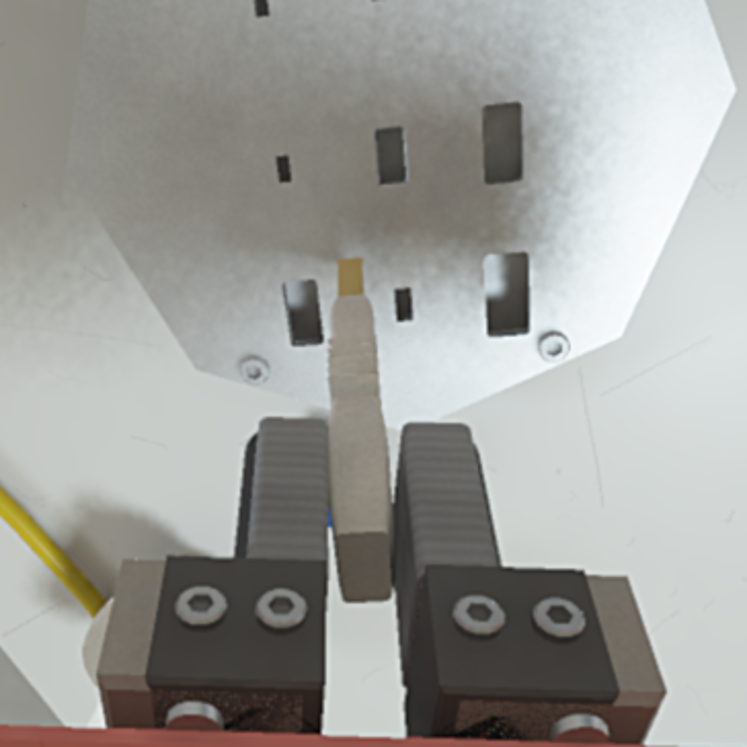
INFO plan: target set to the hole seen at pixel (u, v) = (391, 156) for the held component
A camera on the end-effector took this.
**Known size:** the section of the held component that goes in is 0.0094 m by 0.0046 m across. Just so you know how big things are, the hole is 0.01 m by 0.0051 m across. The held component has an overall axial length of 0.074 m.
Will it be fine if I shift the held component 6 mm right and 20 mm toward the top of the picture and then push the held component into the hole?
Not yet. Swing the held component's rear end 5.8 degrees left and 11.1 degrees toward the top of the picture, pivoting on its leading end. Turn it 2.1 degrees counterclockwise, as seen from its rear end. Then make that move, and slide it straight in.

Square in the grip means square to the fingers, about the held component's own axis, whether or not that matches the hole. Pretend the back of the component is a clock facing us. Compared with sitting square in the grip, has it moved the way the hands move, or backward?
It has moved backward, 7.9°.

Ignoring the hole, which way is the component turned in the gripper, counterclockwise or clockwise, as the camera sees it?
It's turned counterclockwise in the gripper.
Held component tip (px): (351, 280)
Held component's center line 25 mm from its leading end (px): (354, 353)
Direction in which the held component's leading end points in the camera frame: [0.02, -0.64, 0.76]
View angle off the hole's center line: 10.1 degrees

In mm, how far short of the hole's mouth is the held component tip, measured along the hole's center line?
Unclear from nearly end-on: probably 2 to 22 mm. A side view would settle it.
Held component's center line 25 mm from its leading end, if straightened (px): (339, 326)
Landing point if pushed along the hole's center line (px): (356, 261)
